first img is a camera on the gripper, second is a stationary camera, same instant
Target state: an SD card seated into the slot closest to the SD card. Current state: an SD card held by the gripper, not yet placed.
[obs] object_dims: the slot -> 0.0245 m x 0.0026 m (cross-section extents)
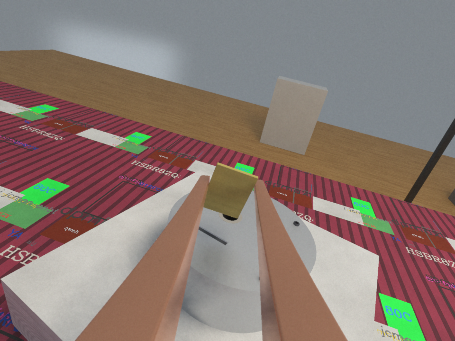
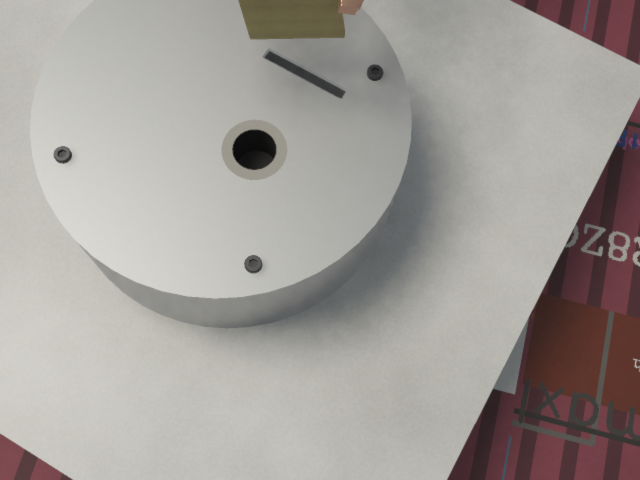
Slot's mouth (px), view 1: [210, 234]
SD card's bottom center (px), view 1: [219, 211]
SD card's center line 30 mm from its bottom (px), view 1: [236, 173]
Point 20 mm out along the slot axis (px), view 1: [215, 209]
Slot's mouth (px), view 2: [305, 73]
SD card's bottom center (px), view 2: [297, 35]
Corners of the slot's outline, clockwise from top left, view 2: [269, 49], [346, 90], [341, 97], [264, 56]
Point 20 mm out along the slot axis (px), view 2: [306, 33]
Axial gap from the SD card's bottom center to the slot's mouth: 18.7 mm
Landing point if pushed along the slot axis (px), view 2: [296, 73]
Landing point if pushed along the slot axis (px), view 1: [213, 234]

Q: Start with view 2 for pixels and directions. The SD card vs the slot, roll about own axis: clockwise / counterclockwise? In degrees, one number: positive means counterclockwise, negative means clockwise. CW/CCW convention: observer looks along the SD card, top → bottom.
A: 27

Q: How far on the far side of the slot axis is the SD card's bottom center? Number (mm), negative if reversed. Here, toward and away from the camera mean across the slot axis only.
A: 0.0

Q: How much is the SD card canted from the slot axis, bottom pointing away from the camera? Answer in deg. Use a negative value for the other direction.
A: -5

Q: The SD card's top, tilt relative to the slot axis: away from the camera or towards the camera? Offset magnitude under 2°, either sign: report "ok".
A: Away

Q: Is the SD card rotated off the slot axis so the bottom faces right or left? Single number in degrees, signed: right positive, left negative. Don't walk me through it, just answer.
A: 8

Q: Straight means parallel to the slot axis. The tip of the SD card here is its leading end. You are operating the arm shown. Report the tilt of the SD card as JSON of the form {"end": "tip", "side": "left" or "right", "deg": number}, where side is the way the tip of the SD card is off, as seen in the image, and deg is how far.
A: {"end": "tip", "side": "right", "deg": 8}
